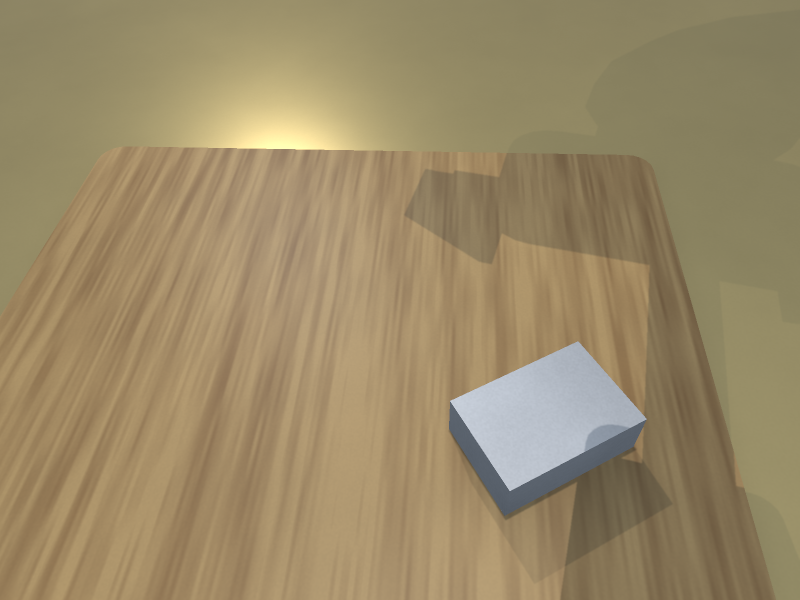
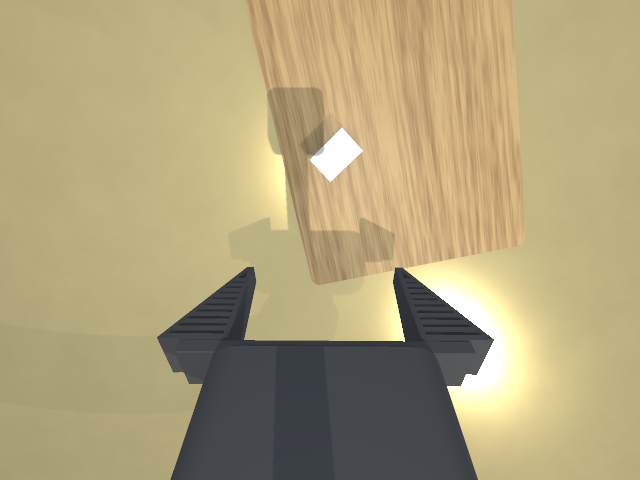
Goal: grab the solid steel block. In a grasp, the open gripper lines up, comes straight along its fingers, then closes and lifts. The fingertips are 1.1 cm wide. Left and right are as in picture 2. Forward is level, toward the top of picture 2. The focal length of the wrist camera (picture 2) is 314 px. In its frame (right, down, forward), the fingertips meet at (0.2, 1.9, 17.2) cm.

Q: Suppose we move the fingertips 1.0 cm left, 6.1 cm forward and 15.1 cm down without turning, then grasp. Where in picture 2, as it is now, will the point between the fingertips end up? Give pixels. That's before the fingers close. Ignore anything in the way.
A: (314, 158)

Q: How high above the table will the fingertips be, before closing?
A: 0.8 cm

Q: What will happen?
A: A finger hits the solid steel block on the way in.

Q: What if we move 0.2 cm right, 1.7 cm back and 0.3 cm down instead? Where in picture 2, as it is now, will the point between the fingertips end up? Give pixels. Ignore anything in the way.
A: (327, 301)

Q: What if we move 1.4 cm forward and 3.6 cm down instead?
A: (324, 234)

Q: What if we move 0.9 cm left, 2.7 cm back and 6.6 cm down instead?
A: (313, 276)

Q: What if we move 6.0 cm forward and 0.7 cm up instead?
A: (324, 162)

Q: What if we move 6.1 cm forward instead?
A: (324, 158)

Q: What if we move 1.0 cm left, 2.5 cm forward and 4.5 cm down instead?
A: (310, 214)

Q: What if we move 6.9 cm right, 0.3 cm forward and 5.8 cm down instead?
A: (420, 242)

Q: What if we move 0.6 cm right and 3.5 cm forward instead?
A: (335, 212)
